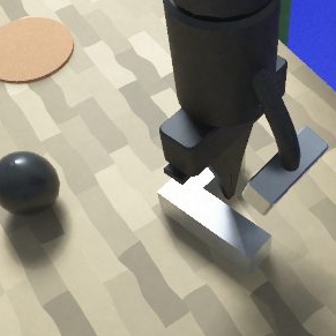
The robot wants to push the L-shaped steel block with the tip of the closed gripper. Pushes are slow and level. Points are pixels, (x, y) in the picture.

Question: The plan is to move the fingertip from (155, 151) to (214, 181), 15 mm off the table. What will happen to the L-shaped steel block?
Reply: It slides, and turns clockwise by about 10° (seen from above).
